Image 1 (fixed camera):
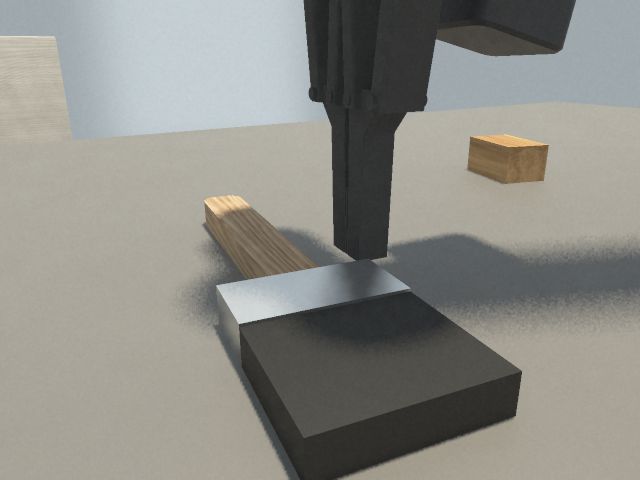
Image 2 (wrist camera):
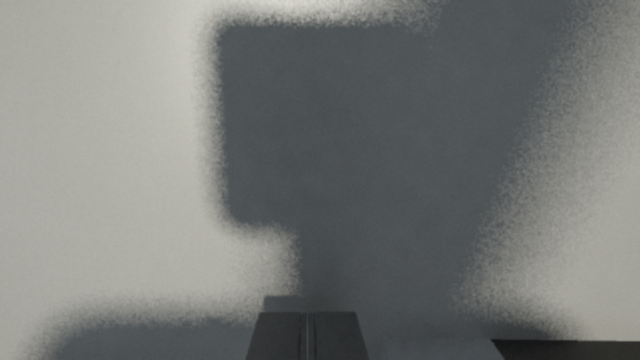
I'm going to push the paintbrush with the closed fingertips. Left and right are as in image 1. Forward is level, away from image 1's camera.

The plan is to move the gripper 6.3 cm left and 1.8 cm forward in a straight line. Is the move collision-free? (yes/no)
no
